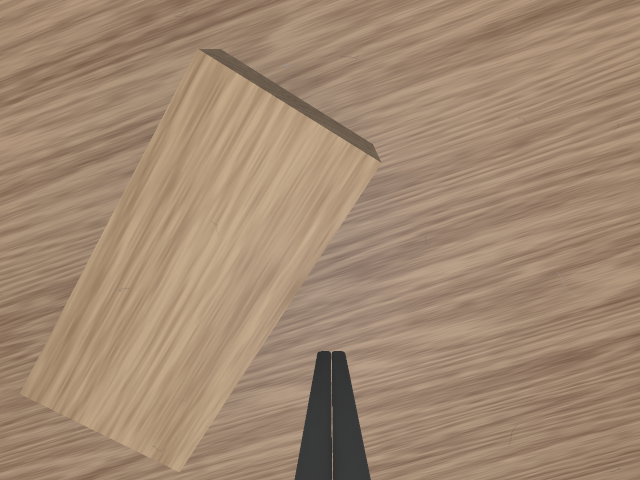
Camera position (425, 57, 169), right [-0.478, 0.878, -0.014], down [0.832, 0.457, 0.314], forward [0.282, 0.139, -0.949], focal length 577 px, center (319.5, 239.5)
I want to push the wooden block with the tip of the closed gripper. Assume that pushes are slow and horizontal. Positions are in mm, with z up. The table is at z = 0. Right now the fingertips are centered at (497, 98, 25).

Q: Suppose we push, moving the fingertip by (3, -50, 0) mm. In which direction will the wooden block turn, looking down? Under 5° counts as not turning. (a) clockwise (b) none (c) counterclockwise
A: a

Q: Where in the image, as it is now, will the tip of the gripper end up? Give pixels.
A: (165, 289)
